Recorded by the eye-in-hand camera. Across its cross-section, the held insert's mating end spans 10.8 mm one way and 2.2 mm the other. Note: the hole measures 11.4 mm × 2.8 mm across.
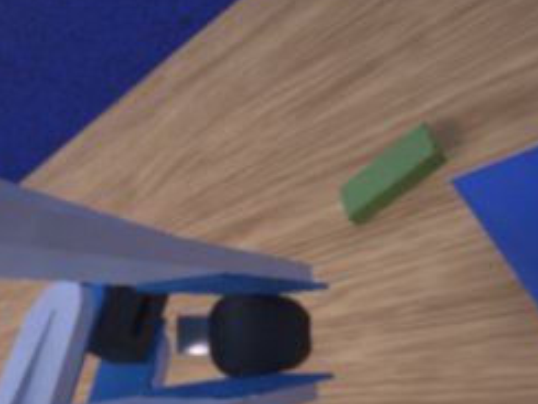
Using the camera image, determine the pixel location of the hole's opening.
(140, 317)
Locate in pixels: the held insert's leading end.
(179, 335)
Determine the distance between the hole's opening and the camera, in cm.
13.9 cm
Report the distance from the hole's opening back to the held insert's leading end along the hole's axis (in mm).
3
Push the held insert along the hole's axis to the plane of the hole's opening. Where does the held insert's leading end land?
(172, 335)
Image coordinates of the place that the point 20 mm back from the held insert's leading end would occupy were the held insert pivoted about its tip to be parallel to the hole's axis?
(237, 332)
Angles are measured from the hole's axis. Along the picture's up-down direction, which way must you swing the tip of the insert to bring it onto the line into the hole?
Downward
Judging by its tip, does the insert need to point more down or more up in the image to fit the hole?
down
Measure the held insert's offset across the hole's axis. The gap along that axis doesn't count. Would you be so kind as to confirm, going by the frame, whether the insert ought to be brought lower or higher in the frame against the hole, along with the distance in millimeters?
Higher, 5 mm
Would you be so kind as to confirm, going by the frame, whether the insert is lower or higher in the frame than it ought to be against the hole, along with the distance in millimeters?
Lower, 5 mm
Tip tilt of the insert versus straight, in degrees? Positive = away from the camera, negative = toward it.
-5°
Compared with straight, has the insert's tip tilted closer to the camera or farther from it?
Closer to the camera.
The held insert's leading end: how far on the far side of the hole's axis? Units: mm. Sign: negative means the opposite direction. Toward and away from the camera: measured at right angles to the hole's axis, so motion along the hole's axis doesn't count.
9
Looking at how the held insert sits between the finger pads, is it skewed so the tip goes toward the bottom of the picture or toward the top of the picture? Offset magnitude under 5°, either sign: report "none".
none
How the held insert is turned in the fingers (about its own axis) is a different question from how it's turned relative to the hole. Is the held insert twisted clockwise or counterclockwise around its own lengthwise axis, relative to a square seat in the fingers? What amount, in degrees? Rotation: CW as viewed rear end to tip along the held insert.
0°
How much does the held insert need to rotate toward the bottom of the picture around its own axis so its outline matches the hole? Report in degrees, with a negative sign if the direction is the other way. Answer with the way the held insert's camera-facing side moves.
-26
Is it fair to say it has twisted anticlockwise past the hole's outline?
Yes
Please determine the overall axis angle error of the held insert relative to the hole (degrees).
5
